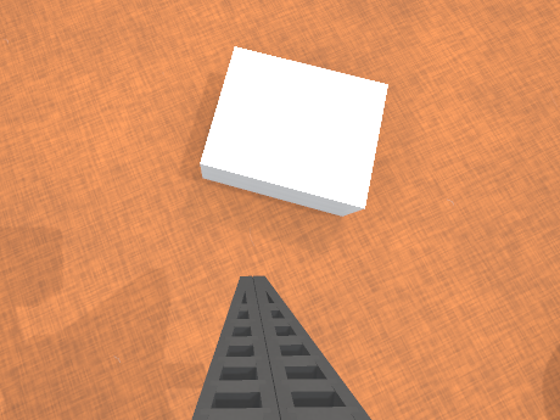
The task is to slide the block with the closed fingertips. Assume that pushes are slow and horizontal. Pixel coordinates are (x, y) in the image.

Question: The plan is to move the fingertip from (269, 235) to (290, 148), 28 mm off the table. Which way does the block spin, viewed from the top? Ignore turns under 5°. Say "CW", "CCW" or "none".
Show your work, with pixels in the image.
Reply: In the image, it goes mostly up.
The center of mass is at (290, 133). Projected to the push's height, it's at (293, 128).
The push's line passes through the center of mass.
Pushing up, through the center of mass, slides it with almost no turn.
Answer: none
